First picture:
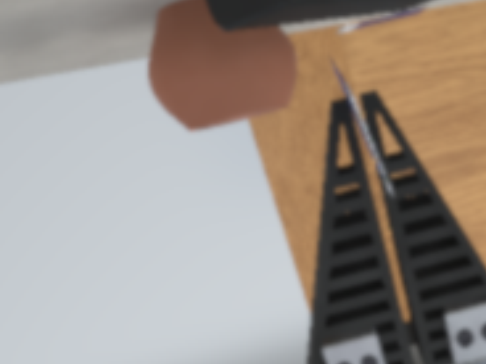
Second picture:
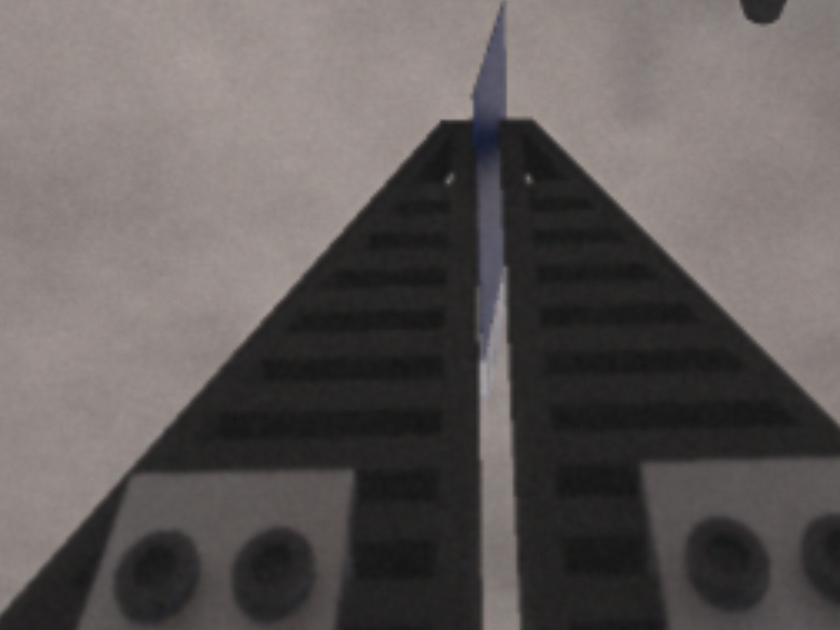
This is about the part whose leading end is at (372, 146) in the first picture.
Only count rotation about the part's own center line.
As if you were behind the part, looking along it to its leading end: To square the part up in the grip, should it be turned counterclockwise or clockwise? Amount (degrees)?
counterclockwise, 10.7°

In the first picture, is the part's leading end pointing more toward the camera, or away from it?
toward
